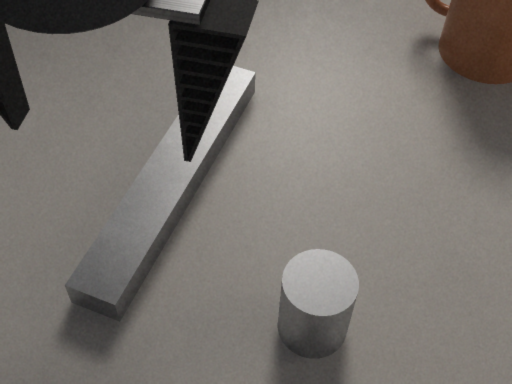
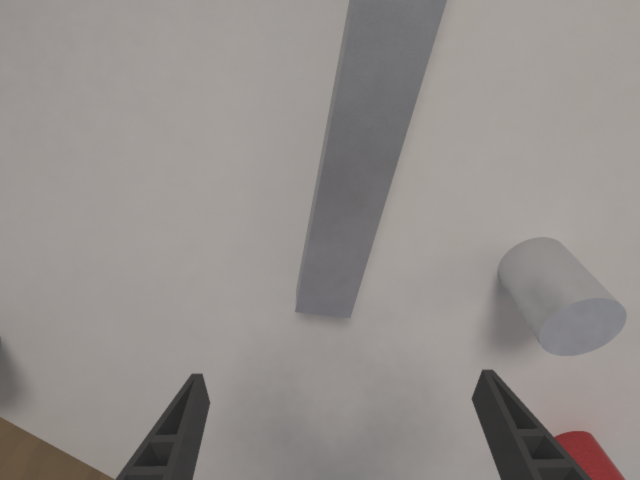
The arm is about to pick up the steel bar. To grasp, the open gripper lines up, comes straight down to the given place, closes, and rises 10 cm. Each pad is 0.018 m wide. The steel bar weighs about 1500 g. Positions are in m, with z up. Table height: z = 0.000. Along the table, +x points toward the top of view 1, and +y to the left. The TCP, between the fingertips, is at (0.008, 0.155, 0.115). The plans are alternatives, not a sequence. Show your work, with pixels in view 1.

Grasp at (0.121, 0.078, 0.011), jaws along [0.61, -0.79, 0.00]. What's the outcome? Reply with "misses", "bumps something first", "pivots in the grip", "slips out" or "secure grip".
Open fingertips: (188, 149) and (288, 94)
Their height above the table: 0.011 m
Way in: a finger hits the steel bar at (181, 131).
Answer: bumps something first

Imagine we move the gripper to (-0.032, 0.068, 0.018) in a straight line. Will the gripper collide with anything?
Path of the gripper's tip: (104, 134) to (252, 282)
Height above the table: 0.115 m to 0.018 m
After 0.091 m, a finger hits the solid steel cylinder at (291, 260).
Answer: Yes
